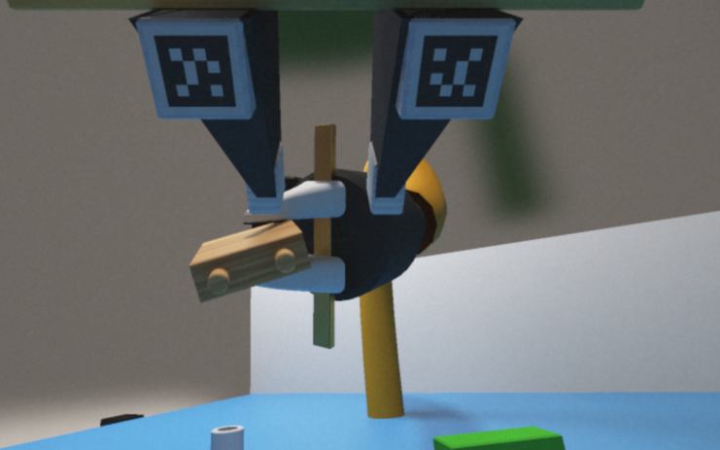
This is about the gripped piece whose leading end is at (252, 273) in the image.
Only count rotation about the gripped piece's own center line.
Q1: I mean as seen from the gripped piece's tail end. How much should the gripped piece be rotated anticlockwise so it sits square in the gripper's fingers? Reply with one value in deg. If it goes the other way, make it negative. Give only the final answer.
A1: 16.0
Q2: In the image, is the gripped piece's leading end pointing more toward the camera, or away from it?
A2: toward
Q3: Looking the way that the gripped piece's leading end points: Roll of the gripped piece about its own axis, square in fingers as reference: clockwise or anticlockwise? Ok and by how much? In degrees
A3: 16.0° clockwise
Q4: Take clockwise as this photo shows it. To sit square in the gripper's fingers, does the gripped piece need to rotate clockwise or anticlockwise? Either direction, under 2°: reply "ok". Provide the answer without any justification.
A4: clockwise
